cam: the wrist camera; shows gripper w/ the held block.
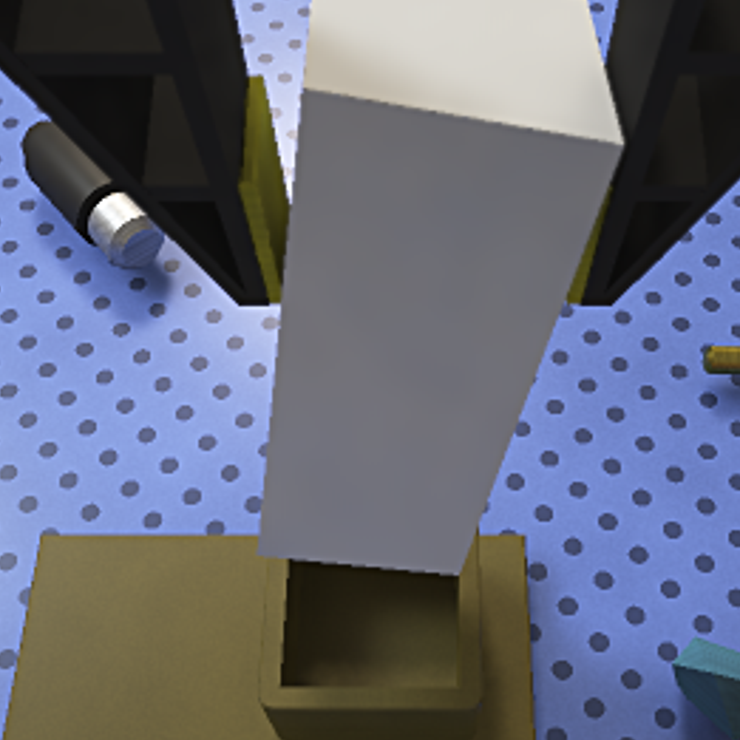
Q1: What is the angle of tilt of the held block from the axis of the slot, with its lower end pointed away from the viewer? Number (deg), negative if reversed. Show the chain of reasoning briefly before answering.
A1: Lower end at (361, 487)
50 mm back along its center line: (421, 215)
If it were straight, that would be at (335, 269)
The difference has a component of 56.6 px away from the viewer
At about 6.75 px/mm, that's 56.6 / 6.75 = 8.4 mm
Its rear end leans asin(8.4 / 50) = 10° that way, so its lower end points toward the viewer
So: -10
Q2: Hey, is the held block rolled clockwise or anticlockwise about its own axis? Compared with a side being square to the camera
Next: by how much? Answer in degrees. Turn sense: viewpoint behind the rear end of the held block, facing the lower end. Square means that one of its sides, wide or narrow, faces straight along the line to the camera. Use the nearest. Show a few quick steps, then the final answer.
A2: Across its lower end, its midline runs from (264, 477) to (455, 498)
Square to the camera, that would run from (266, 466) to (454, 508)
So it's rolled about 8° anticlockwise
So: anticlockwise, 8°
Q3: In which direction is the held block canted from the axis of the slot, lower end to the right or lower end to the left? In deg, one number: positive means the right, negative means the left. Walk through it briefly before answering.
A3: Lower end at (361, 487)
50 mm back along its center line: (421, 215)
If it were straight, that would be at (335, 269)
The difference has a component of 94.7 px to the right
At about 8.76 px/mm, that's 94.7 / 8.76 = 10.8 mm
Its rear end leans asin(10.8 / 50) = 12° that way, so its lower end points to the left
So: -12
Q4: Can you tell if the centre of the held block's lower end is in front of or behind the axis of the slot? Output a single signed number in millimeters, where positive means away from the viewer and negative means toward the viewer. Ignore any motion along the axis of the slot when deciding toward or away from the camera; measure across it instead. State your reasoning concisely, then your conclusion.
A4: Lower end at (361, 487), slot at (372, 603)
Gap along the axis ≈ 25.8 mm
Pushed straight in, it lands at (370, 557)
Its miss has a component of 46.4 px away from the viewer
Scale that way ≈ 5.13 px/mm
Offset = 46.4 / 5.13 = 9.0 mm
So: 9.0
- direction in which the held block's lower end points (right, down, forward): [-0.19, 0.59, 0.78]
